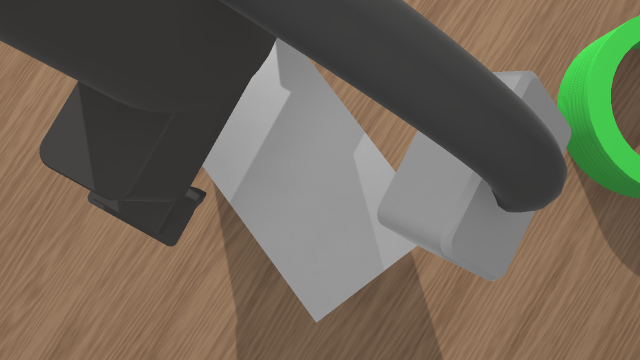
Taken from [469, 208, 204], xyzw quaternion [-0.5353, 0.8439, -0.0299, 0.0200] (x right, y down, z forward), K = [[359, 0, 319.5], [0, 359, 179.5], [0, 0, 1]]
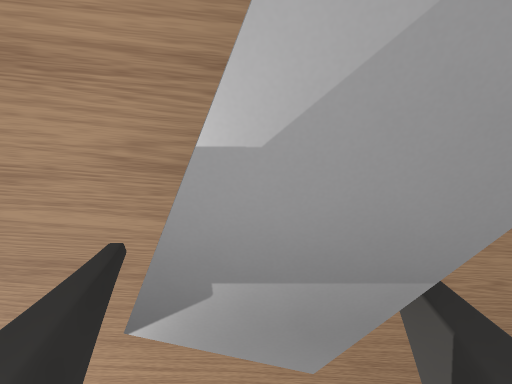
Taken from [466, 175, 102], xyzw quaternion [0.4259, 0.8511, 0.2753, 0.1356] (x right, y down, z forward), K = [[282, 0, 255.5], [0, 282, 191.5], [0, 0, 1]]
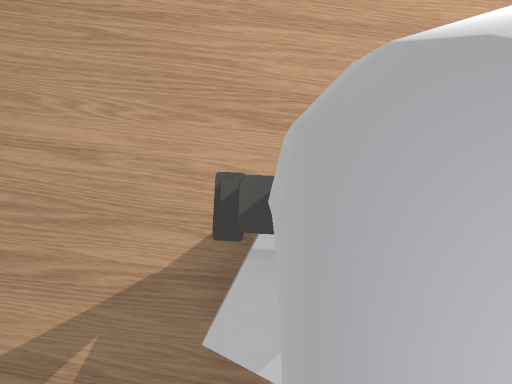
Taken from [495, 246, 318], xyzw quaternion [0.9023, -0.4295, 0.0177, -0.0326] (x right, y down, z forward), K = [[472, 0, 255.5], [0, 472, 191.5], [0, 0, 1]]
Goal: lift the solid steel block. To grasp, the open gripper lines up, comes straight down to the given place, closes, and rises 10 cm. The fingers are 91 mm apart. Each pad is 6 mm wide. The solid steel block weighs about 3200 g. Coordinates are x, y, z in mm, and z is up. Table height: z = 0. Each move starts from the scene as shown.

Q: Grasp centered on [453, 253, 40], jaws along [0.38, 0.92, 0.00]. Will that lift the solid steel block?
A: No

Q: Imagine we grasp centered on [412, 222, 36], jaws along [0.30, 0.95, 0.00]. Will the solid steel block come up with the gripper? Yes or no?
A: No
